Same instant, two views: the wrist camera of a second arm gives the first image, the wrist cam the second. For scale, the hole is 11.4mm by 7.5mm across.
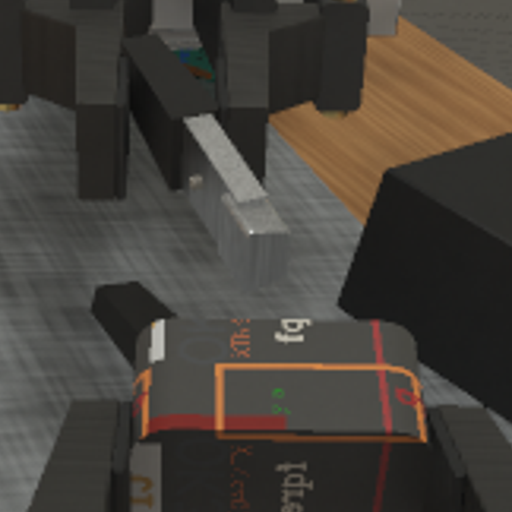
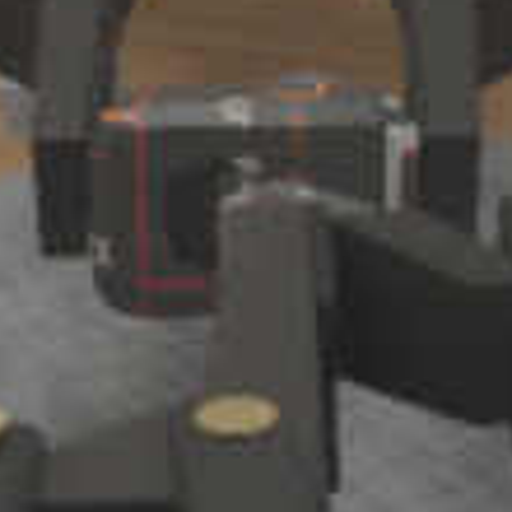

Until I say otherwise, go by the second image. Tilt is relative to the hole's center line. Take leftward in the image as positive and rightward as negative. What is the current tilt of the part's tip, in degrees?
21.6°

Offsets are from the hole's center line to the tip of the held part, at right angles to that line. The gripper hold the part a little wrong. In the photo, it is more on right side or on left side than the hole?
Right side

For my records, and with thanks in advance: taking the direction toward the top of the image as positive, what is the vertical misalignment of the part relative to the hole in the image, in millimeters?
+1.1 mm

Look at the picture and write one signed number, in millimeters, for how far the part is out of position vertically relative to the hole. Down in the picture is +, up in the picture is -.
-1.1 mm

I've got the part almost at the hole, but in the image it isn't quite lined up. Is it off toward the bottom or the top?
top
